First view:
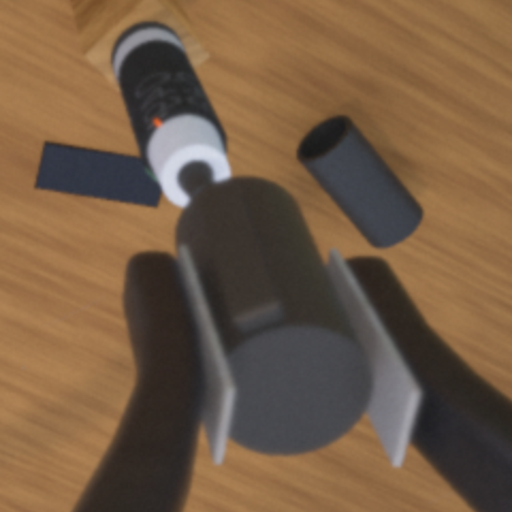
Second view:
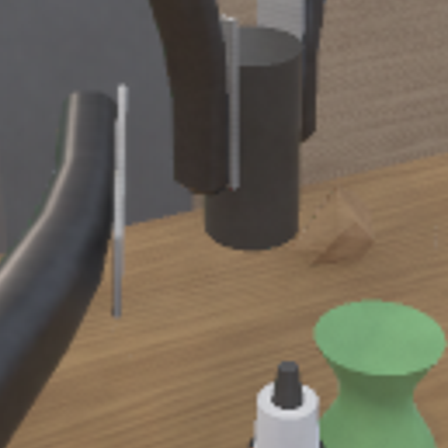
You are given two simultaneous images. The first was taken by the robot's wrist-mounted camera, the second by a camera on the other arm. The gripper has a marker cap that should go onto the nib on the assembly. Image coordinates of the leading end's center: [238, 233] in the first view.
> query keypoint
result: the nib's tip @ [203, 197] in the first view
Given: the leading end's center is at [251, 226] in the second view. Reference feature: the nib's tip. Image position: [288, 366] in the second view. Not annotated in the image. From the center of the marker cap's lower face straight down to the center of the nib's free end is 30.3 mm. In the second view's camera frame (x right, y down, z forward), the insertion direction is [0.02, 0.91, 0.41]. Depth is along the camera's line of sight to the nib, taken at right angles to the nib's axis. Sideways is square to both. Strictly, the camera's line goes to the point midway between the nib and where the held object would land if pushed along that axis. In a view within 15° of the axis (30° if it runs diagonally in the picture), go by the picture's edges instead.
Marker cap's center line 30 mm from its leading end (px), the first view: [276, 350]
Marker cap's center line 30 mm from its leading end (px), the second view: [251, 89]
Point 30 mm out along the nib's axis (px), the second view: [290, 238]
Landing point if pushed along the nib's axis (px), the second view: [251, 353]
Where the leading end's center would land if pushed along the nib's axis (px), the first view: [203, 151]
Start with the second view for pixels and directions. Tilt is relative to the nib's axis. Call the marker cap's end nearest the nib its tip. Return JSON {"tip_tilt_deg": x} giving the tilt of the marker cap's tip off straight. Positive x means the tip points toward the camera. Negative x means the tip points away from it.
{"tip_tilt_deg": -3}
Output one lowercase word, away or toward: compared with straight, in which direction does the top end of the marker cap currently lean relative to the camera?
toward
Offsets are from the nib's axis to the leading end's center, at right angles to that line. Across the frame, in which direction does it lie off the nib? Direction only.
left
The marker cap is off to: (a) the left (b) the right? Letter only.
a
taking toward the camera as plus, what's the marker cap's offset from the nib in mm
-4 mm
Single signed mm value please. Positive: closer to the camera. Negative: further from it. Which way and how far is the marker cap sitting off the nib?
-4
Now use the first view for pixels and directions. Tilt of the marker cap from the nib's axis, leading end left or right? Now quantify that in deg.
Right, 3 degrees
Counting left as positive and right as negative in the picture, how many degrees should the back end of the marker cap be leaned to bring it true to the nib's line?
-3°
